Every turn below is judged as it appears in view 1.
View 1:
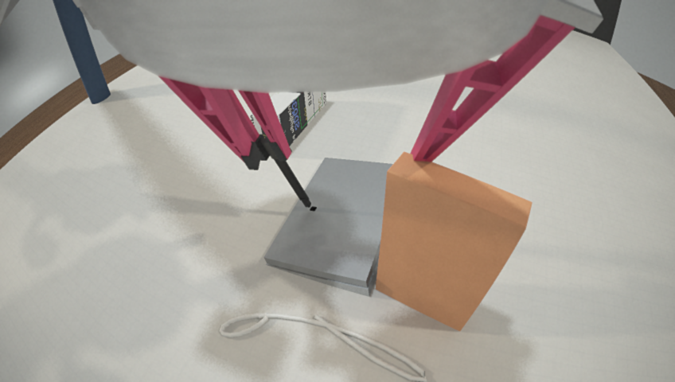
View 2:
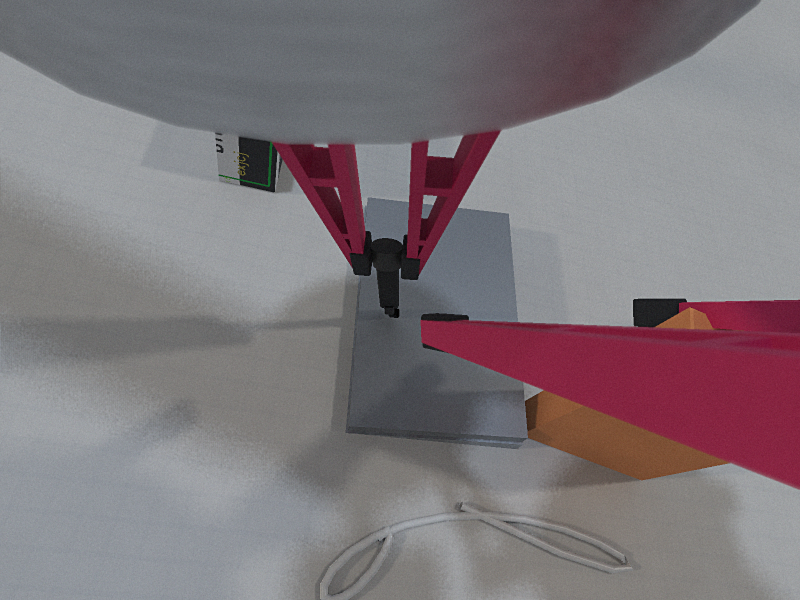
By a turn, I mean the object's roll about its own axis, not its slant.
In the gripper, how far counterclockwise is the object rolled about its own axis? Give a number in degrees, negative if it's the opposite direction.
+3
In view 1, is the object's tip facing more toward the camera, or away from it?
Away
